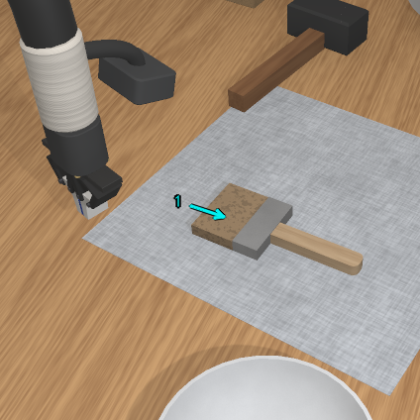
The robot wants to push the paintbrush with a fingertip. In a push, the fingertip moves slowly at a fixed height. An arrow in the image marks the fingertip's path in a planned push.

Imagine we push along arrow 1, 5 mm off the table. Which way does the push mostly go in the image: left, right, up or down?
right

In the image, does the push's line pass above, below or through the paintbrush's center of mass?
Through it

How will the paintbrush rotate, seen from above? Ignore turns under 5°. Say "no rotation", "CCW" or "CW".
no rotation
